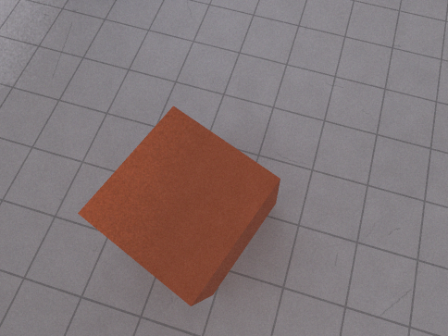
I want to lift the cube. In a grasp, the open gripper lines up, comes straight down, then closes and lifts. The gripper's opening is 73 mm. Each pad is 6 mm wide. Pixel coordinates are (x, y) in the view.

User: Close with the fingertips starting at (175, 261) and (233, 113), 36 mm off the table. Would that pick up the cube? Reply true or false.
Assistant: false
